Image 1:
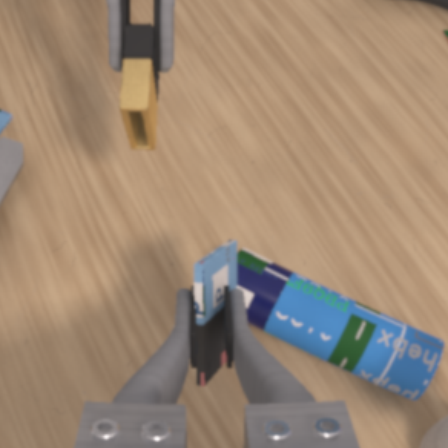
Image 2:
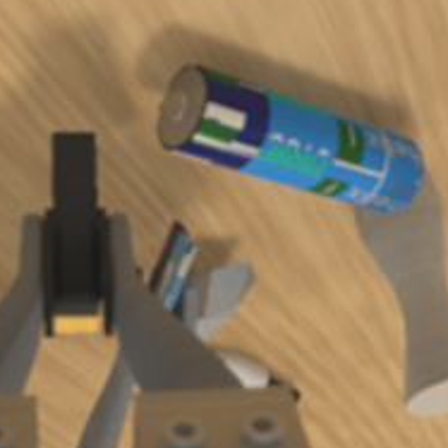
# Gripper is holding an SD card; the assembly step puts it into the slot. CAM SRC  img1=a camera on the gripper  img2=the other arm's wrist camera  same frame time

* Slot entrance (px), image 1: [138, 131]
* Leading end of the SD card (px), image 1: [216, 250]
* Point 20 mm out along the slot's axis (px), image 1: [135, 203]
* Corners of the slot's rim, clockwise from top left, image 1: [127, 111], [140, 112], [148, 148], [136, 147]
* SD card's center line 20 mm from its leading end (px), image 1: [217, 325]
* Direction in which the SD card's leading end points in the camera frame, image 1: [0.01, -1.00, -0.04]
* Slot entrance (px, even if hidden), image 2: [74, 254]
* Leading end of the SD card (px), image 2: [172, 296]
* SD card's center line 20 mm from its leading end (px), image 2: [163, 276]
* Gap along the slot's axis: 32 mm
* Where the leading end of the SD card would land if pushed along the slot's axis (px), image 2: [189, 257]
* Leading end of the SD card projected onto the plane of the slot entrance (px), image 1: [216, 130]
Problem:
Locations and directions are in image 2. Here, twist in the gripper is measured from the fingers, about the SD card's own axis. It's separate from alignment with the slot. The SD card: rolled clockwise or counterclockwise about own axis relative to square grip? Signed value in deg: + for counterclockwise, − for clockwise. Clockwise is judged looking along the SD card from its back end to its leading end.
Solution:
22
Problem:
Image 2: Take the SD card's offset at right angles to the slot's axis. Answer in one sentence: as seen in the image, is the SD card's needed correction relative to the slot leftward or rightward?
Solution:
Its needed correction is leftward.
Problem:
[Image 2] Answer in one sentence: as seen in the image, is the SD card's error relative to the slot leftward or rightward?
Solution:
Its error is rightward.
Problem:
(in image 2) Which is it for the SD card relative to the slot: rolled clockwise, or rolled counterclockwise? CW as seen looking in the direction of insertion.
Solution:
Counterclockwise
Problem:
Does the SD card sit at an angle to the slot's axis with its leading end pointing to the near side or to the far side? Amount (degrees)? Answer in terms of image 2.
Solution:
26° to the near side
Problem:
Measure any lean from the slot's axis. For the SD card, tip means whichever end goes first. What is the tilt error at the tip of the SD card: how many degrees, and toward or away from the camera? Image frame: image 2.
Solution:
26° toward the camera
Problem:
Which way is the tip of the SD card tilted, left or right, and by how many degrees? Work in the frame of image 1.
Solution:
Left, 2 degrees
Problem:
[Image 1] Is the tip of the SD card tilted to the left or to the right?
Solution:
The tip is tilted to the left.
